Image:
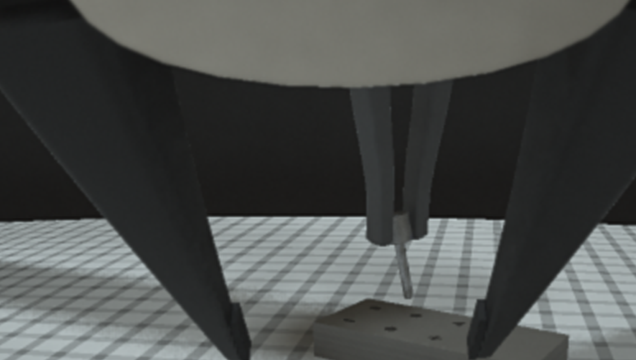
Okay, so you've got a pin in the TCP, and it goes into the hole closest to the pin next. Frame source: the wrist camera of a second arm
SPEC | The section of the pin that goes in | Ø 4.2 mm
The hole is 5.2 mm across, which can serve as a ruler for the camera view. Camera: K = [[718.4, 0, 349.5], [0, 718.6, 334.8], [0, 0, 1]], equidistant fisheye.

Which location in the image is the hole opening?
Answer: (415, 315)
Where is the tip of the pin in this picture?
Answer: (409, 298)
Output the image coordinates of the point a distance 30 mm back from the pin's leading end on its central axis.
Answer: (396, 226)
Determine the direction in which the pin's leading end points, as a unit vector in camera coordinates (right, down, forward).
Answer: [0.19, 0.94, 0.28]
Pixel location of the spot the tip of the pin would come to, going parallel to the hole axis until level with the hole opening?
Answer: (409, 313)
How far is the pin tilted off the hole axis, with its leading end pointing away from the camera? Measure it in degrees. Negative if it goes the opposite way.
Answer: -2
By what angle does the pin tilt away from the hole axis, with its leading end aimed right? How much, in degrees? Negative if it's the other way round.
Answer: 10
